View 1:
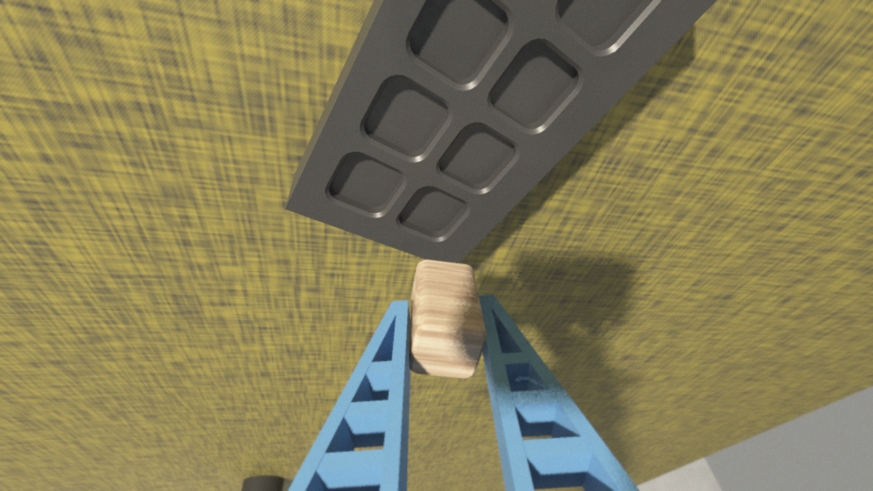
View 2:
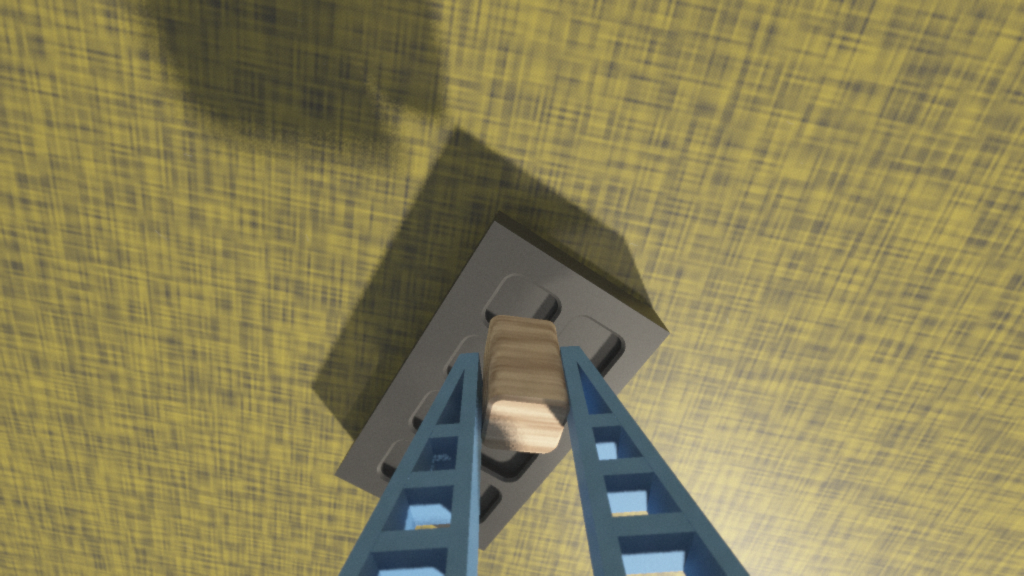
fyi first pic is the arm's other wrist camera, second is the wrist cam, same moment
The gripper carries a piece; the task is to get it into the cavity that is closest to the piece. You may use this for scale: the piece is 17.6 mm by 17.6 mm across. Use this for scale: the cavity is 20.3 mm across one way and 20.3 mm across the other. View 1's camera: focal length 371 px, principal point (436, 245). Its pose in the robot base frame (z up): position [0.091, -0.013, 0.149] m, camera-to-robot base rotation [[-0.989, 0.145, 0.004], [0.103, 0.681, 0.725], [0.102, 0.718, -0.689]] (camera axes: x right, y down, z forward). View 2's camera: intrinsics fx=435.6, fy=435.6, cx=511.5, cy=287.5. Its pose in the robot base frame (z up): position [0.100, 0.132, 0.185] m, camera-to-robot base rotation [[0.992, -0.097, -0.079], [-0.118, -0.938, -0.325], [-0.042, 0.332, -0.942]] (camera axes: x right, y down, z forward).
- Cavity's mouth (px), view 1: (433, 216)
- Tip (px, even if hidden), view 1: (441, 283)
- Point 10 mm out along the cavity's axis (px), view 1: (436, 235)
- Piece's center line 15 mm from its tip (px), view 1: (444, 316)
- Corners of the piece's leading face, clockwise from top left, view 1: (420, 259), (472, 265), (461, 305), (413, 299)
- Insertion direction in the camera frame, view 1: [-0.10, -0.72, 0.69]
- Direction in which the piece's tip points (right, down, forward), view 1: [-0.03, -0.53, 0.85]
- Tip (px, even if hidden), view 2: (518, 341)
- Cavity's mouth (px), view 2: (521, 311)
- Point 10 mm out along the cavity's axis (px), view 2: (520, 324)
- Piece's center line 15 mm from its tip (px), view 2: (521, 381)
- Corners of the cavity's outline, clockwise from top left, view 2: (511, 271), (563, 303), (529, 349), (479, 319)
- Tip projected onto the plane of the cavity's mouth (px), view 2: (521, 303)
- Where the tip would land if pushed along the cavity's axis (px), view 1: (433, 222)
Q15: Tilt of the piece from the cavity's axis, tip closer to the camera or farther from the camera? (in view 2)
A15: Closer
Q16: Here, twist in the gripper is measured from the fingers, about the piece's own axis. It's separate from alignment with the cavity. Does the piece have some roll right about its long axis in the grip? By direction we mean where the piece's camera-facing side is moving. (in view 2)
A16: Yes
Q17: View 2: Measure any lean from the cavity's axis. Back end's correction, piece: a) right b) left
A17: b
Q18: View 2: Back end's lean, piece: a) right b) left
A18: a
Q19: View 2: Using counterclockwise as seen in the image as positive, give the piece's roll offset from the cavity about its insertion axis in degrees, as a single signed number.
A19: 23
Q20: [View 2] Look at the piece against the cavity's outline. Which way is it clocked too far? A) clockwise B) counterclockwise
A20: B
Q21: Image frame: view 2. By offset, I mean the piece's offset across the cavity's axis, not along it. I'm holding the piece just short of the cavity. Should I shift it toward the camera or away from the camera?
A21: I should shift it away from the camera.
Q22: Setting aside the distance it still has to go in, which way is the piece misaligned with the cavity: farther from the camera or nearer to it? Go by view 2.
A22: Nearer
